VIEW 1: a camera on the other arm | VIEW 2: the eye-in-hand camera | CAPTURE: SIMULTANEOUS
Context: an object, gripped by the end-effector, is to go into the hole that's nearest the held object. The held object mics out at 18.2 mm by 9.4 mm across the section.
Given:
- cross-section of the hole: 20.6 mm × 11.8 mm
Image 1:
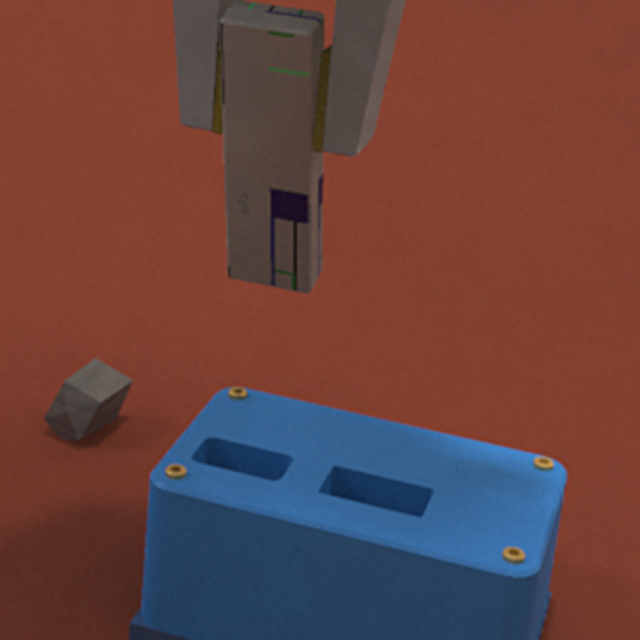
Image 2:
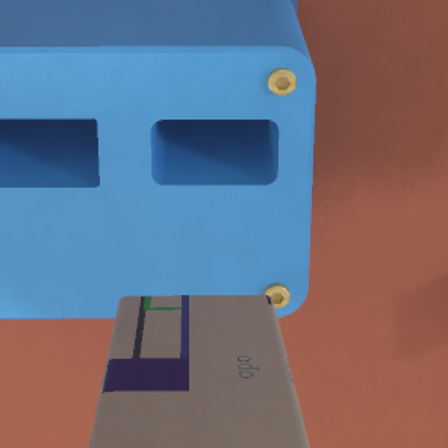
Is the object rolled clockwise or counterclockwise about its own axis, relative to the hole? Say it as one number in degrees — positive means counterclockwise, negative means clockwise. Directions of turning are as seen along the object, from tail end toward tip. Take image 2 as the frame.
0

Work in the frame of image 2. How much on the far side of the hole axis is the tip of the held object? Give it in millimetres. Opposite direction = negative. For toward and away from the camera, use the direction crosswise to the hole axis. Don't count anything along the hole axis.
2

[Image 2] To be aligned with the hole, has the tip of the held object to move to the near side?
Yes

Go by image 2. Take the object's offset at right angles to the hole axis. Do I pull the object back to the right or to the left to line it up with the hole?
right

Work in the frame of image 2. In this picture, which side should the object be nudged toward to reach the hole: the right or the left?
It should be nudged toward the right.

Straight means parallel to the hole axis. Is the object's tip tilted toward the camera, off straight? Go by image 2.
No.

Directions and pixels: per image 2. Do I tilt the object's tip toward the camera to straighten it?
Yes.
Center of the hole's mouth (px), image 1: (242, 458)
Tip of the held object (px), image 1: (275, 274)
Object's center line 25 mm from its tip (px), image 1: (273, 174)
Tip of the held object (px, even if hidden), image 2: (195, 332)
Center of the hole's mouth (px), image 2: (214, 152)
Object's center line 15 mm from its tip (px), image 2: (197, 390)
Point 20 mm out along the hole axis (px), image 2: (217, 216)
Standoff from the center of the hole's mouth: 43 mm
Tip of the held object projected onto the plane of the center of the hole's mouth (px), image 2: (196, 164)
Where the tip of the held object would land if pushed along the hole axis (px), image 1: (258, 457)

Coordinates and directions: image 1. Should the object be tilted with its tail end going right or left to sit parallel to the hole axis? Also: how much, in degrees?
5° right

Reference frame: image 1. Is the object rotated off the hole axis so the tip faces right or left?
Right
